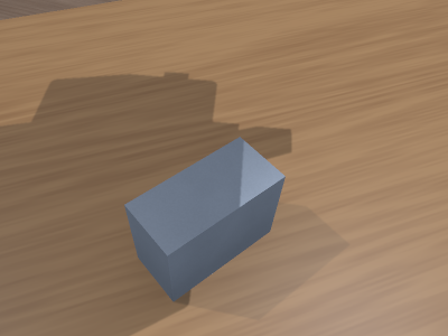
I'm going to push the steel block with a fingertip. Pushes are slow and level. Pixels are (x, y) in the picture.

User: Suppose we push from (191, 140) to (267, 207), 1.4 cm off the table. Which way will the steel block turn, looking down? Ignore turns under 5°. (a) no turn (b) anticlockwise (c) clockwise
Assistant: c
